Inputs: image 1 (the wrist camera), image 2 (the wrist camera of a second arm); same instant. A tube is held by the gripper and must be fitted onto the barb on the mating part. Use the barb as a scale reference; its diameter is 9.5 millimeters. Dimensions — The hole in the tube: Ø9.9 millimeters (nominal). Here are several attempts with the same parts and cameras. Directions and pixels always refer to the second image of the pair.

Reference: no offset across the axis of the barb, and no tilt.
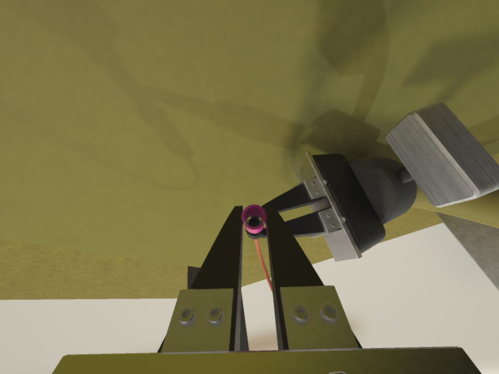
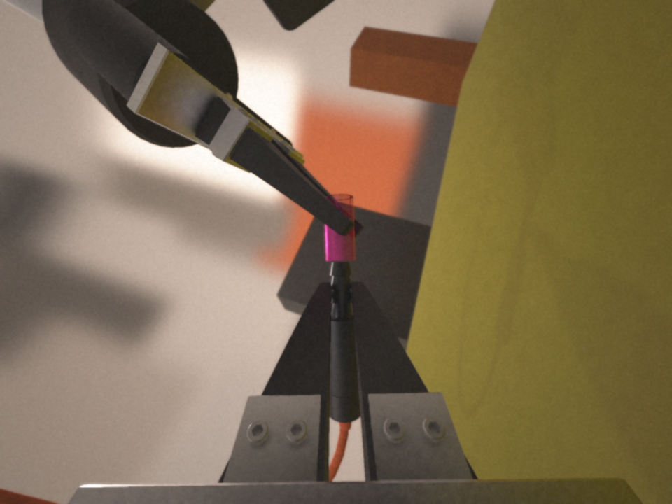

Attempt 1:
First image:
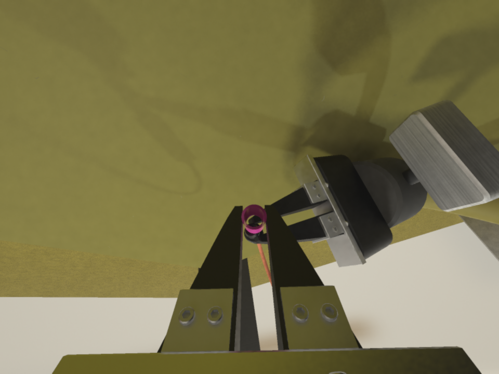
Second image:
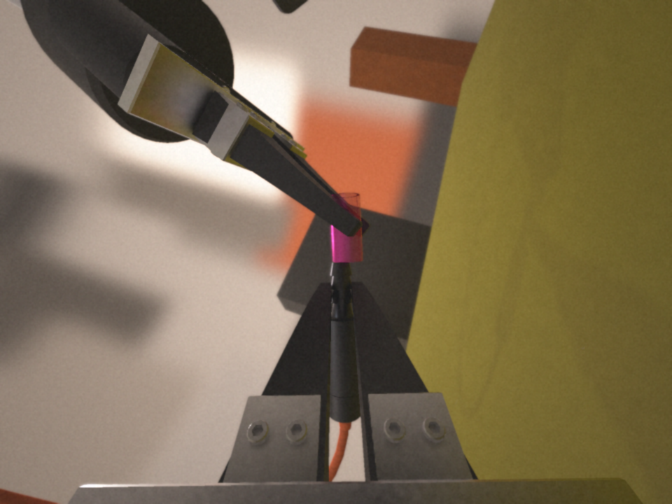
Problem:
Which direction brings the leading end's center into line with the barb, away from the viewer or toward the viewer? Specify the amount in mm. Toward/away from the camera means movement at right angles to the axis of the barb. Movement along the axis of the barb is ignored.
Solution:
away, 3 mm

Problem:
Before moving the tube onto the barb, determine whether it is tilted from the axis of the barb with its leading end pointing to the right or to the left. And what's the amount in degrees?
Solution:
right, 1.0 degrees

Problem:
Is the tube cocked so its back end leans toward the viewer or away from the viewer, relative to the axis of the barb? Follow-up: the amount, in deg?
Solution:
toward, 2.9 degrees
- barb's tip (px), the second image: (340, 262)
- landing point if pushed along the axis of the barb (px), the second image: (347, 262)
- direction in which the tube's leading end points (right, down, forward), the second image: [0.05, 1.00, 0.04]
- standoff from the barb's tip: 0 mm

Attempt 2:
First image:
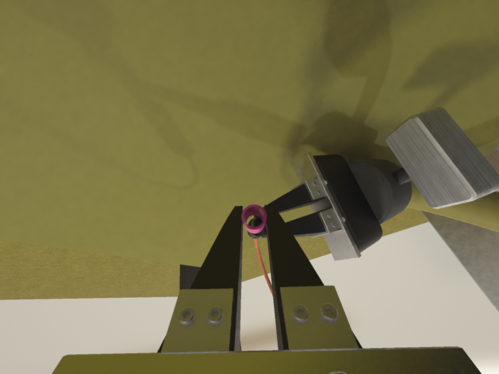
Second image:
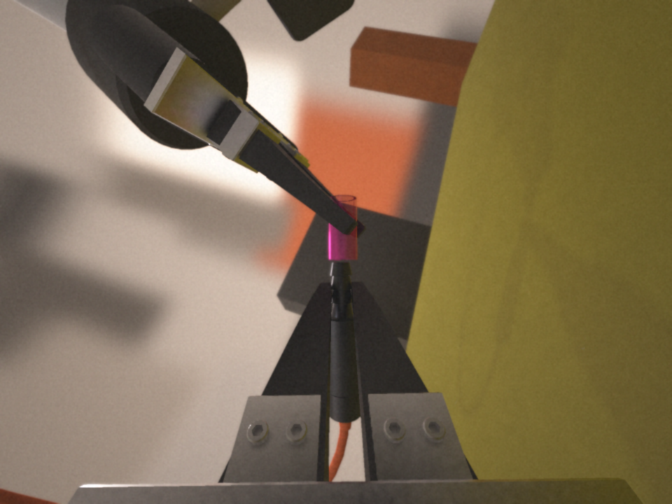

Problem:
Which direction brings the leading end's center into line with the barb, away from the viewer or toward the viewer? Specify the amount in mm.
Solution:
toward, 3 mm

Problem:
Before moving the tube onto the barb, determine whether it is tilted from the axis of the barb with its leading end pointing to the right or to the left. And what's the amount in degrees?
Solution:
left, 1.2 degrees

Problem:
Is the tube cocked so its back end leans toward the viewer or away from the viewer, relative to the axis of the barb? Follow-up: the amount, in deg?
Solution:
away, 2.0 degrees
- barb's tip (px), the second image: (340, 262)
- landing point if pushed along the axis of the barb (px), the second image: (343, 262)
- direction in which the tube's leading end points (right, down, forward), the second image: [0.01, 1.00, -0.04]
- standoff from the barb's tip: 1 mm

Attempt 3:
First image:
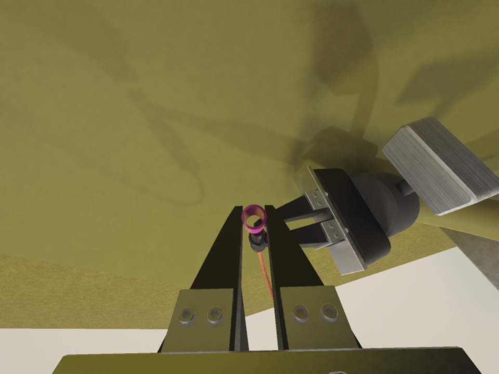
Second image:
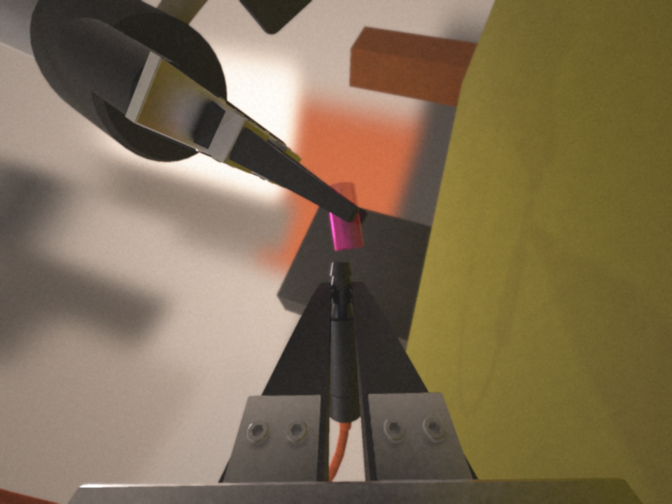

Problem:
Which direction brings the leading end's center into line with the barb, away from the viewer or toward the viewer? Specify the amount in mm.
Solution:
toward, 1 mm

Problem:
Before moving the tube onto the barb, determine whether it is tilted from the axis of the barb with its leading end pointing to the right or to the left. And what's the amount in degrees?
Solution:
right, 6.6 degrees

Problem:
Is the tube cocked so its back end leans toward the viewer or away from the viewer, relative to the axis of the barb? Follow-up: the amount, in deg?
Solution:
away, 1.0 degrees
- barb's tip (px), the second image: (340, 262)
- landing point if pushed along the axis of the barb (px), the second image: (349, 262)
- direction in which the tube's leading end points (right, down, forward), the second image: [0.14, 0.99, -0.03]
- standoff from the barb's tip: 6 mm
